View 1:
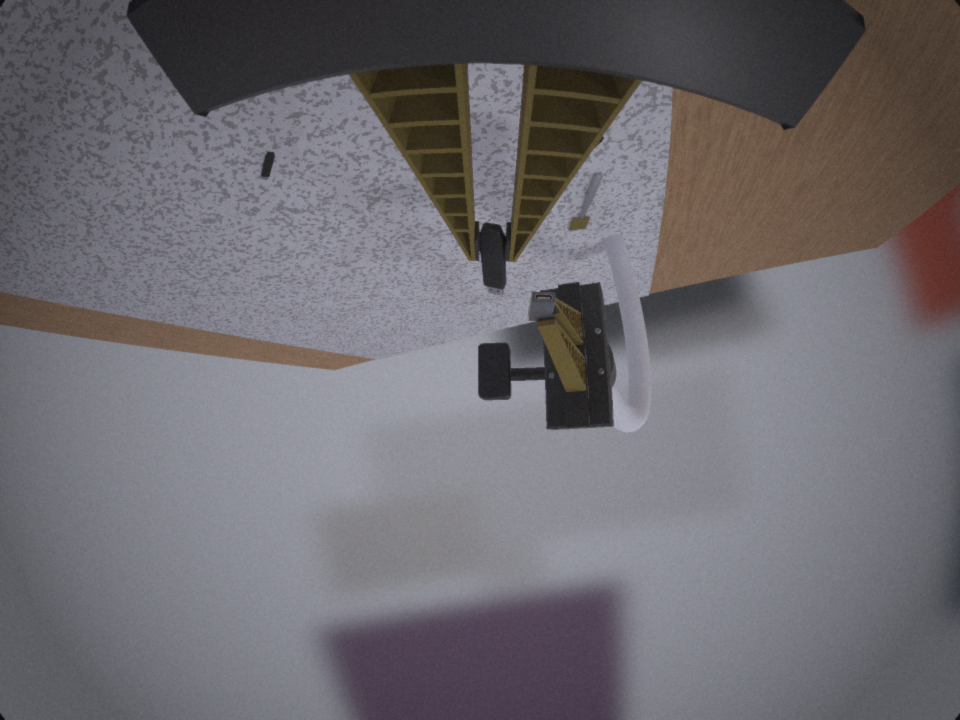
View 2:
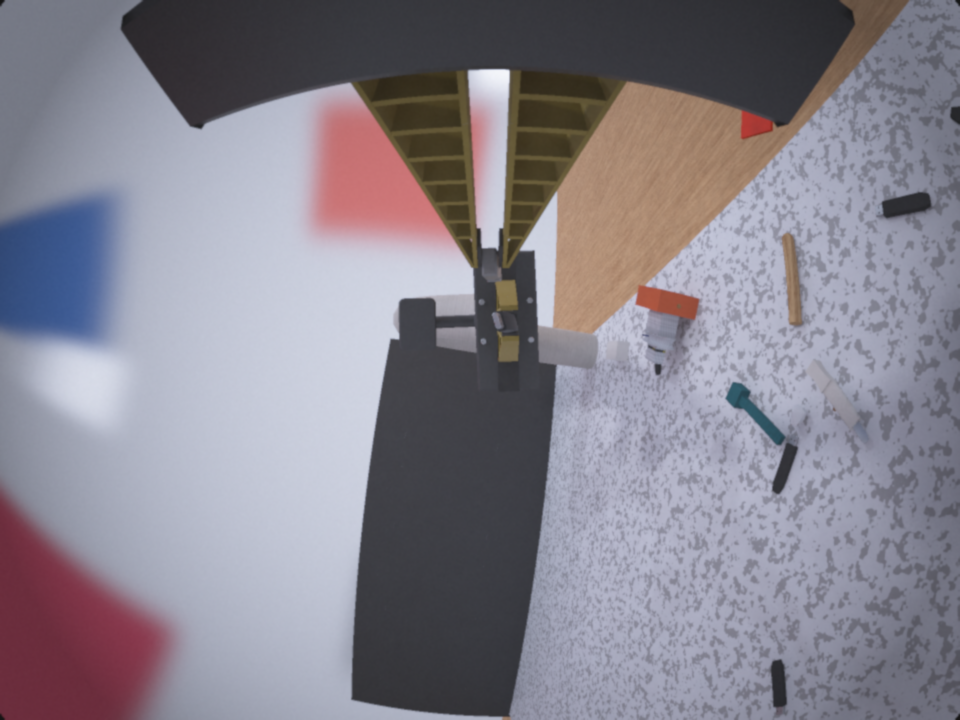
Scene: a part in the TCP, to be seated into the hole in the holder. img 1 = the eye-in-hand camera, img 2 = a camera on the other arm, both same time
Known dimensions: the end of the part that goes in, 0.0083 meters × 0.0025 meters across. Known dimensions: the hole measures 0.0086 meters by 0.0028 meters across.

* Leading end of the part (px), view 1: (495, 292)
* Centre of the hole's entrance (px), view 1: (543, 297)
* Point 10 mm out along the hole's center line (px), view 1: (546, 287)
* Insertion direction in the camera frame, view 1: [0.04, 0.32, 0.95]
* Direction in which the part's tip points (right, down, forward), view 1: [0.07, 0.46, 0.89]
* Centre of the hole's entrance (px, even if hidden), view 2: (494, 269)
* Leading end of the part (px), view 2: (496, 320)
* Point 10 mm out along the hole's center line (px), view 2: (496, 272)
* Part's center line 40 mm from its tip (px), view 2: (512, 323)
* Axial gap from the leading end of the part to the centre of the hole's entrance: 3.9 mm
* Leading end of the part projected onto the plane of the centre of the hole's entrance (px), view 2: (495, 320)
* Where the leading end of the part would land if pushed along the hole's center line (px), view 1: (495, 296)
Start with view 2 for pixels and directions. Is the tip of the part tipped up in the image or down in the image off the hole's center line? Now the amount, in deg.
Up, 2 deg
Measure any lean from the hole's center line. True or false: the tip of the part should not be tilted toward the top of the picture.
True
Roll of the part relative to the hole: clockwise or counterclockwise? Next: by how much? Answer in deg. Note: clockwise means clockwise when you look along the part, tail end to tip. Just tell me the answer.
Clockwise, 15 deg
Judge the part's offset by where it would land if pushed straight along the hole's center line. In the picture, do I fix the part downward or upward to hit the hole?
Fix it upward in the picture.
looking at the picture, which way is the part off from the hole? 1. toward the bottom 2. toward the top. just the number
1
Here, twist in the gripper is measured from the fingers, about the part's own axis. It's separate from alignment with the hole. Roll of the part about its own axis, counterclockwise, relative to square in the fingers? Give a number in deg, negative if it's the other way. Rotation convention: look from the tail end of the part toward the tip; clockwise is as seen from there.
-15
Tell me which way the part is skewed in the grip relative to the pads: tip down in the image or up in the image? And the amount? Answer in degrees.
Up, 4 deg
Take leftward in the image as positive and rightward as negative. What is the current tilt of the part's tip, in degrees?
9°
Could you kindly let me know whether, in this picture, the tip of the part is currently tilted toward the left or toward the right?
The tip is tilted toward the left.
